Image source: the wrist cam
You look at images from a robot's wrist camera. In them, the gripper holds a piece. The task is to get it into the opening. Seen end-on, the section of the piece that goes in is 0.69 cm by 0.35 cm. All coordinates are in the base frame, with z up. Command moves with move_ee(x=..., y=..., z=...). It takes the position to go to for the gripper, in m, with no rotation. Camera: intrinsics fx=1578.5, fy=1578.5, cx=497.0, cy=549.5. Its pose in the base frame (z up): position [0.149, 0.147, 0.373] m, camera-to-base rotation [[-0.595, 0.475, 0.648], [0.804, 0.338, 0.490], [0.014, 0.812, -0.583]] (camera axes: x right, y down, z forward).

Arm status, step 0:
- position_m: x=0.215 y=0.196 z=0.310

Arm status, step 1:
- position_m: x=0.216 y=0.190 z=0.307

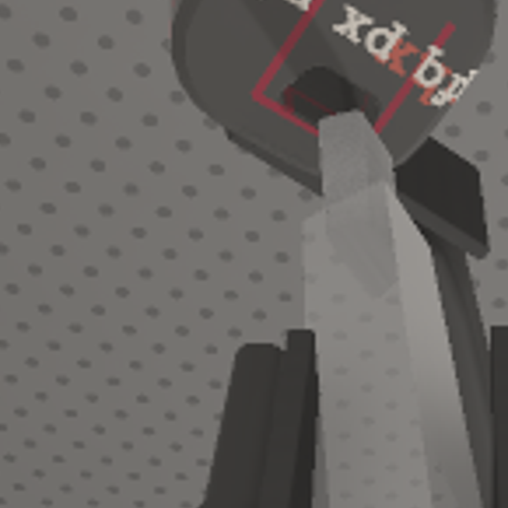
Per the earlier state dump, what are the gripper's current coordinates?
x=0.216 y=0.190 z=0.307

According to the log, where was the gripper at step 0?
x=0.215 y=0.196 z=0.310

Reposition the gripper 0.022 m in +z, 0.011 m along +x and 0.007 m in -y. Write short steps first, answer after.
Now at x=0.216 y=0.190 z=0.307
Move by x=0.011 y=-0.007 z=0.022
x: 0.216 + 0.011 = 0.227
y: 0.190 - 0.007 = 0.183
z: 0.307 + 0.022 = 0.329
=> move_ee(x=0.227, y=0.183, z=0.329)
